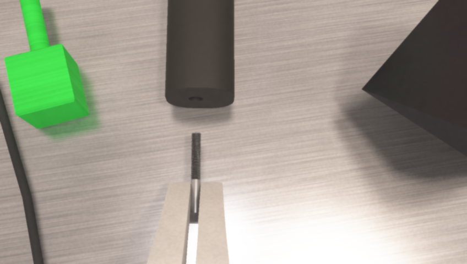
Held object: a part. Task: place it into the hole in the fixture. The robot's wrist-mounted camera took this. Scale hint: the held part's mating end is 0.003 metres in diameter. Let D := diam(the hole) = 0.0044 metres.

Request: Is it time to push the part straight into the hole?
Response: Yes. It's lined up and straight, so slide it straight in.
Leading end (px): (196, 133)
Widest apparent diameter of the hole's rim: 15 px
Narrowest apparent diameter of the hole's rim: 4 px
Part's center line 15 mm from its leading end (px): (195, 183)
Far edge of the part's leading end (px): (196, 134)
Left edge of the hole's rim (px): (188, 98)
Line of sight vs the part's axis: 77 degrees
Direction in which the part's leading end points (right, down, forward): [-0.01, -0.97, 0.23]
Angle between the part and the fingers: 50 degrees
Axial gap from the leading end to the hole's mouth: 10.5 mm
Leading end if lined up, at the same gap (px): (195, 133)
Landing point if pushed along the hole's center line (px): (196, 99)
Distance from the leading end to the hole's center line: 0.6 mm
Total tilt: 0 degrees
